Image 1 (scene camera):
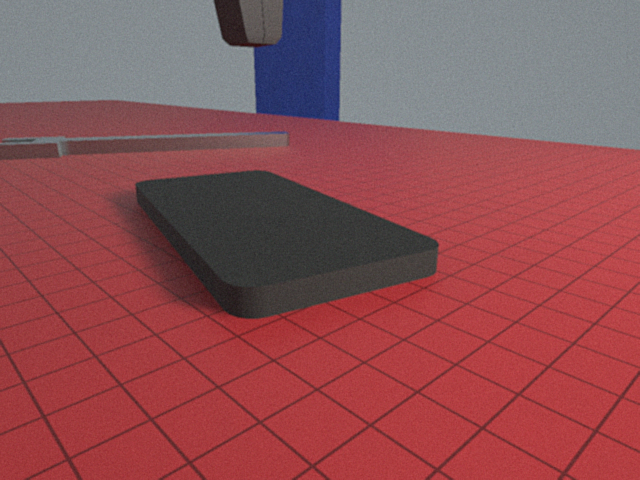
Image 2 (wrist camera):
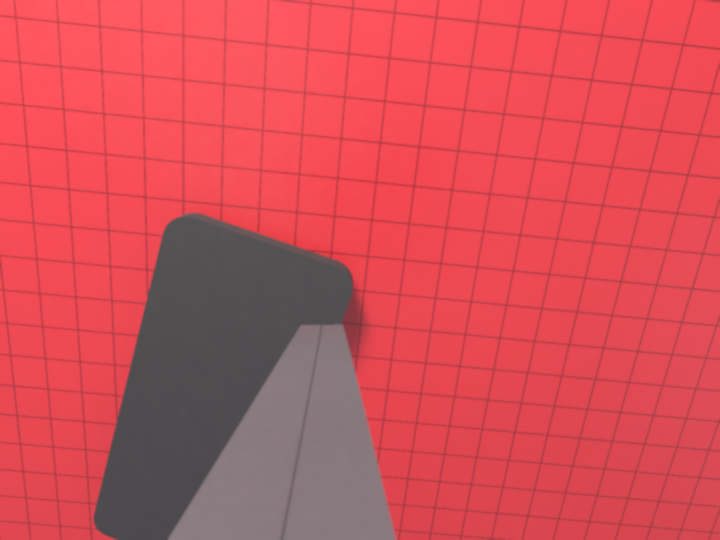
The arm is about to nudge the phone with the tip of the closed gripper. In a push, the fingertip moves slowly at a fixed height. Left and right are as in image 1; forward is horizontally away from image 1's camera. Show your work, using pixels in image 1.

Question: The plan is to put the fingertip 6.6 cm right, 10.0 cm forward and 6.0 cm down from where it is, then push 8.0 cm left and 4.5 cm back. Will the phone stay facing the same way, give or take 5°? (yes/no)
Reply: Center of mass: [255, 216]
Path: [433, 201] to [241, 231]
Looking along the push, its line passes 1.6 cm left of the center of mass.
Pushing on the left turns it clockwise.
Answer: no
